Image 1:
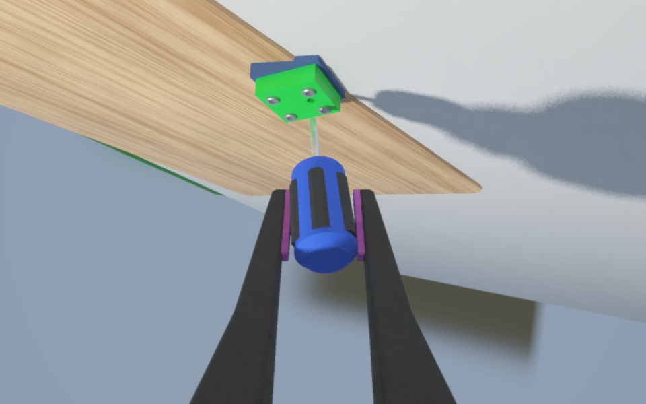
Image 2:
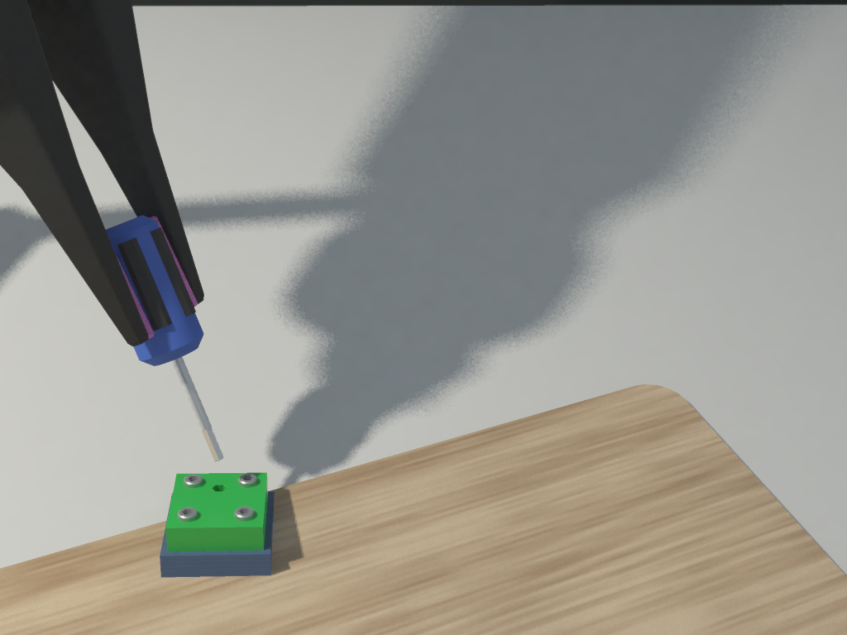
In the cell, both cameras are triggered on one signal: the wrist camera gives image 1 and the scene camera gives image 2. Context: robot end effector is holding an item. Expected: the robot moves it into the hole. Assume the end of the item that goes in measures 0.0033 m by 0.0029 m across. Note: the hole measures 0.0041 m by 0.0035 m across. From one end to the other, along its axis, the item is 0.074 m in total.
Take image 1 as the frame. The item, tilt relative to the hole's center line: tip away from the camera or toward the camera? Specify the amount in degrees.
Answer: away, 27°

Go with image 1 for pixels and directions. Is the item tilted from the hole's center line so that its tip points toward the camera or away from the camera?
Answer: away

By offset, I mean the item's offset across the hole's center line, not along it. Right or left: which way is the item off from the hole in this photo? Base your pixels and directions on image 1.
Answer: It's off to the right.

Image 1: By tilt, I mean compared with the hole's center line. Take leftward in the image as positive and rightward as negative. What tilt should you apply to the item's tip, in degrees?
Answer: -5°

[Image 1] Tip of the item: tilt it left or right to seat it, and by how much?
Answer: Right by 5°

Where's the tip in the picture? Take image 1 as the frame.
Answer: [312, 120]

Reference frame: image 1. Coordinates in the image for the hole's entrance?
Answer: [311, 100]

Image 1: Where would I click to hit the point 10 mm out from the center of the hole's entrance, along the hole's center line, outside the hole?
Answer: [310, 121]

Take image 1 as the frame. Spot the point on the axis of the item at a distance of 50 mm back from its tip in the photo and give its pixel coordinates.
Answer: [321, 204]

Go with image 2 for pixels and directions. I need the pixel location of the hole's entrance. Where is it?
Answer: [219, 487]

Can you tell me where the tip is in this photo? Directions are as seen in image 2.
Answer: [219, 459]

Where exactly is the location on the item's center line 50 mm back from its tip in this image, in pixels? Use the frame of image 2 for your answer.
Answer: [152, 301]

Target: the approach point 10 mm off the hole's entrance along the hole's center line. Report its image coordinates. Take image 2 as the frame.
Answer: [218, 458]

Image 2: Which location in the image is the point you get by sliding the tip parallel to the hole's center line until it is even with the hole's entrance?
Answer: [220, 486]

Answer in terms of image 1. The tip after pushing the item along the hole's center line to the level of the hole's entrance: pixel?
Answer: [313, 100]

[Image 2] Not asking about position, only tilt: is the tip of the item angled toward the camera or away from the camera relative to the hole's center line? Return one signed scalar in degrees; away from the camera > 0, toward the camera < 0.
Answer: -20

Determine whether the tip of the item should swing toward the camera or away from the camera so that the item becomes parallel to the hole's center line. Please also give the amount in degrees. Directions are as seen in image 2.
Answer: away, 20°

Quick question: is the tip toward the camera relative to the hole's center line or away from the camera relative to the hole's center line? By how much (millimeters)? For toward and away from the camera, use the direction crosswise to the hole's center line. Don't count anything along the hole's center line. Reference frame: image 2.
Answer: away, 0.8 mm

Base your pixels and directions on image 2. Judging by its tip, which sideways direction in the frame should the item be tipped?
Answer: Left
